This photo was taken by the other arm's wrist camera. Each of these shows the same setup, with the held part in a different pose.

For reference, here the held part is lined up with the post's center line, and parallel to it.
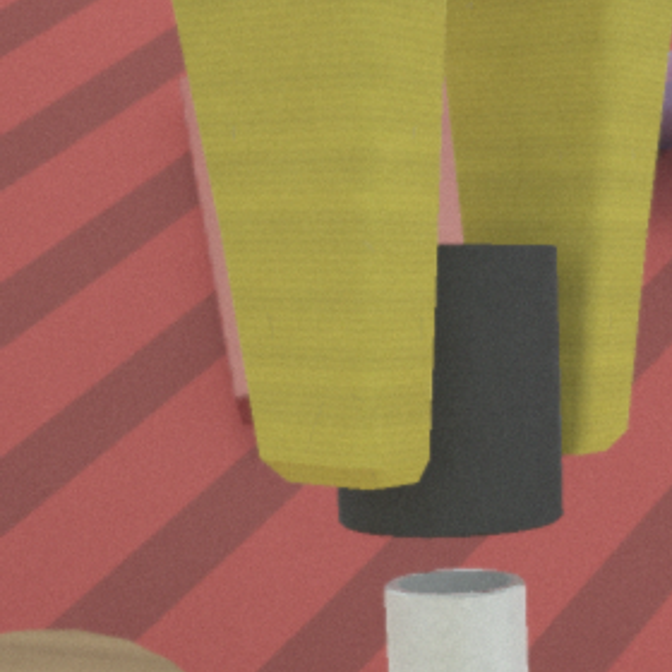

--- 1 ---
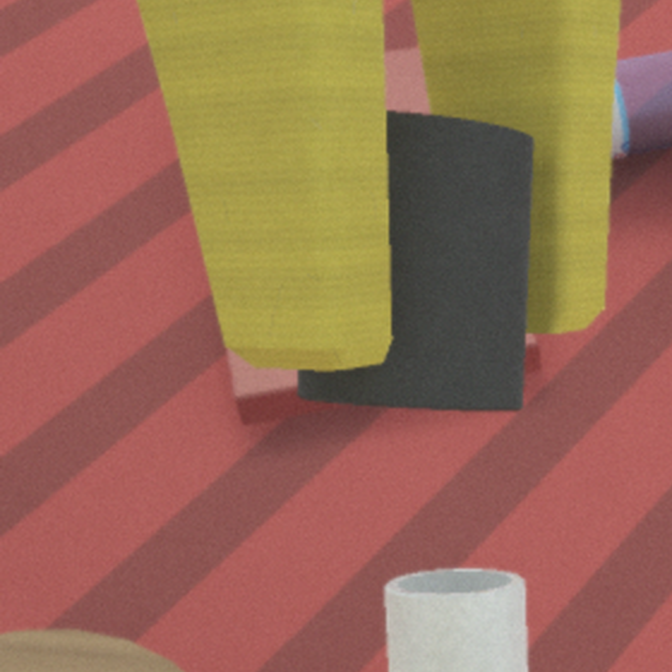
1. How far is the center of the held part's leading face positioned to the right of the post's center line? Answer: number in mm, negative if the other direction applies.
-2.8

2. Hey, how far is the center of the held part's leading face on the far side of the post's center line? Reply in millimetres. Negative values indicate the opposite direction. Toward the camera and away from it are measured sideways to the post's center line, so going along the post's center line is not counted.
2.7

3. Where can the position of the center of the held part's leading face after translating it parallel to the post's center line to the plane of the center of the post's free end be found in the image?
(419, 576)

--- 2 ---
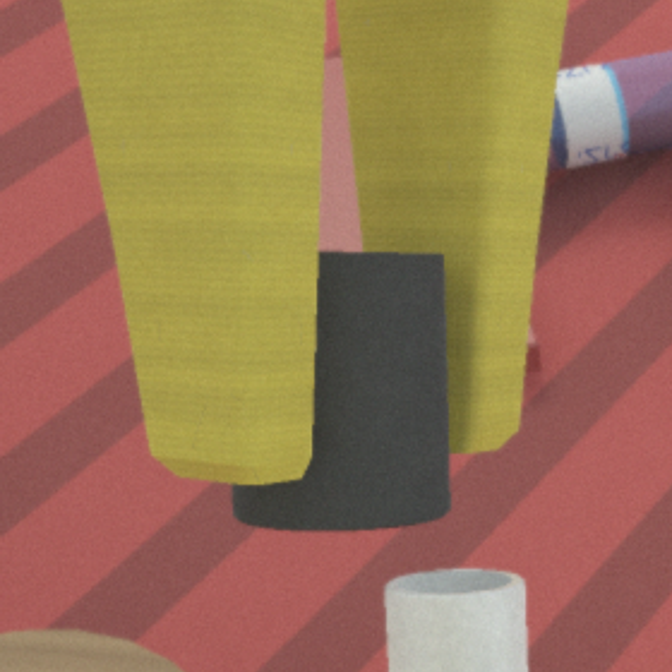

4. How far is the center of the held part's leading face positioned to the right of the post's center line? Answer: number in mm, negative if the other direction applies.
-8.6

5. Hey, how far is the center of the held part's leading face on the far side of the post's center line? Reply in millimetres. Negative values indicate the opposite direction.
8.8

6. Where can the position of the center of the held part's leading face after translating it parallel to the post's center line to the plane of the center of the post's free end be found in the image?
(347, 566)

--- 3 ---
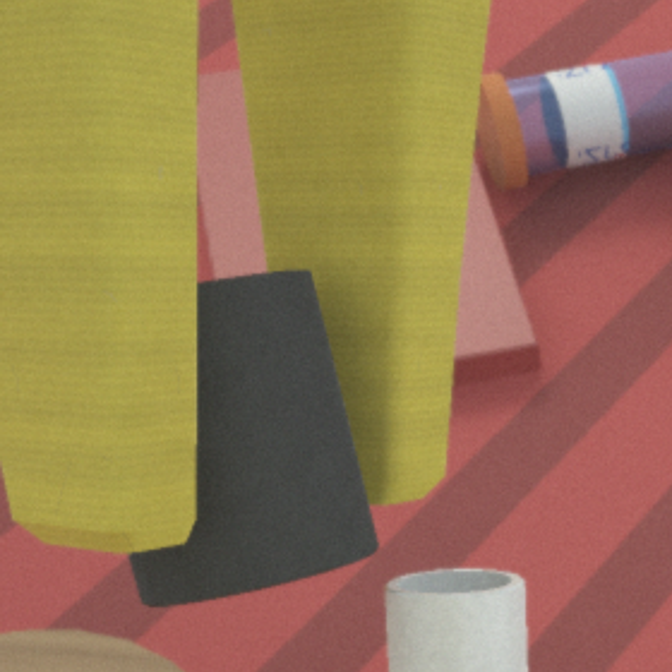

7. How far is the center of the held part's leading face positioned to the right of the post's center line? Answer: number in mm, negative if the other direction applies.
-14.4

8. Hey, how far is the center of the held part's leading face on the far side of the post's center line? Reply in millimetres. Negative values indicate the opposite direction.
-3.2

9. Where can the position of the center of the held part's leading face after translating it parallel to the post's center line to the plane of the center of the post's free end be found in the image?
(265, 599)

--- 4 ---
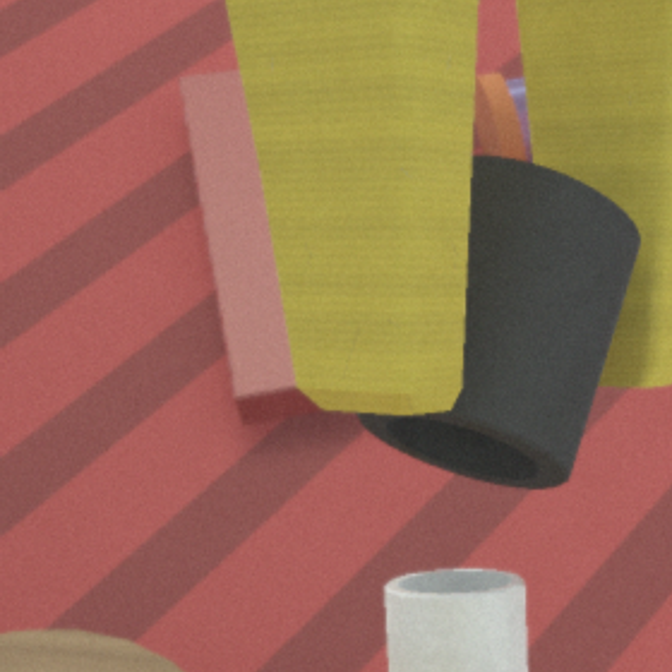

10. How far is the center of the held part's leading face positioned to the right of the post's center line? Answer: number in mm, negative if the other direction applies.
1.0

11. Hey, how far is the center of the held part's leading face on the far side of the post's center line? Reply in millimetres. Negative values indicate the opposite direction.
1.1

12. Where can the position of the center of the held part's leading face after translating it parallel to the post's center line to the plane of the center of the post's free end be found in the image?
(468, 578)

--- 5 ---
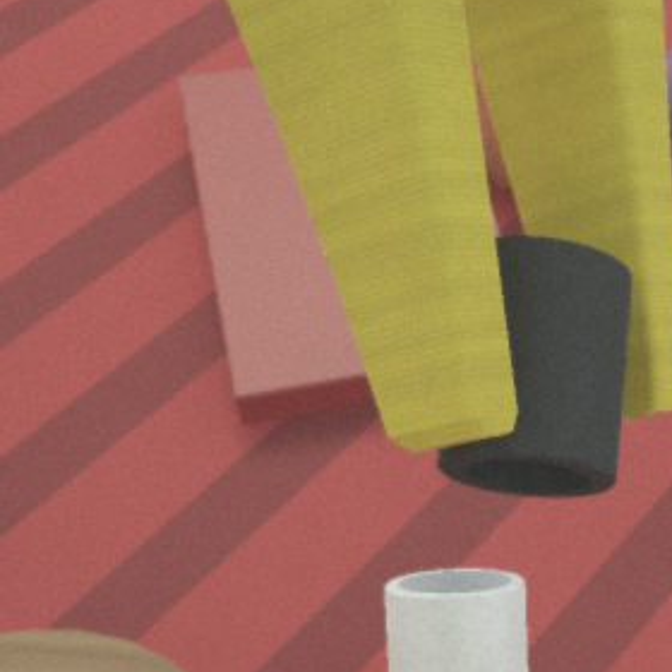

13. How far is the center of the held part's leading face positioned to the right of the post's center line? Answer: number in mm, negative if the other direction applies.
6.6

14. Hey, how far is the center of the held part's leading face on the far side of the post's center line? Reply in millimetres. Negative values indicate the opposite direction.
28.4

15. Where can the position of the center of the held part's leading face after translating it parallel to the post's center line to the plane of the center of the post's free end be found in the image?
(528, 522)

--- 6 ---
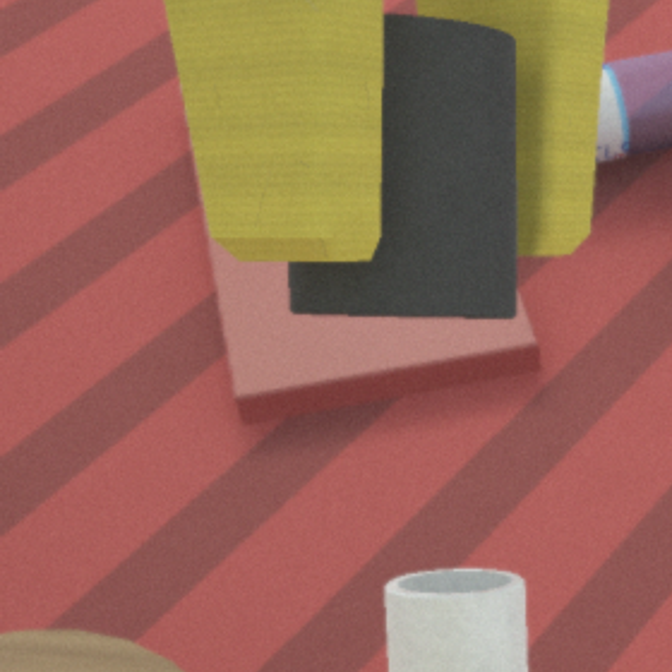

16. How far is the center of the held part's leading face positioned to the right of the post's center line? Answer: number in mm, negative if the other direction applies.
-3.0

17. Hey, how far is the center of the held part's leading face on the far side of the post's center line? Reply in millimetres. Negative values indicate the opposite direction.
2.9

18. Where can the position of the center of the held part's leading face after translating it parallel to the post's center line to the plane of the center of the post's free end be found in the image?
(417, 576)

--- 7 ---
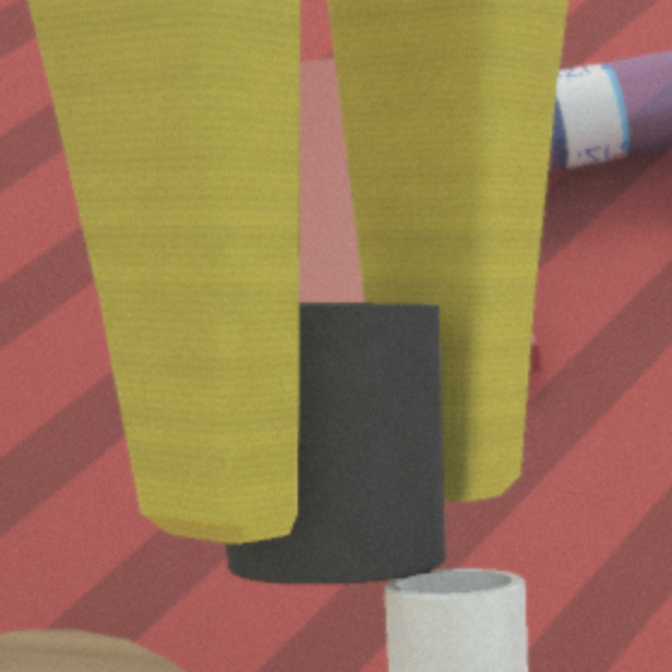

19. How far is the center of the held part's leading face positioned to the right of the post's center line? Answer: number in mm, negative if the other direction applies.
-9.2

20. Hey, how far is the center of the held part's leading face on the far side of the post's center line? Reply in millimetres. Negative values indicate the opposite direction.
7.7

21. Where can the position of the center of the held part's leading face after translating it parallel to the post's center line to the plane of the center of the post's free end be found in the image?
(338, 569)
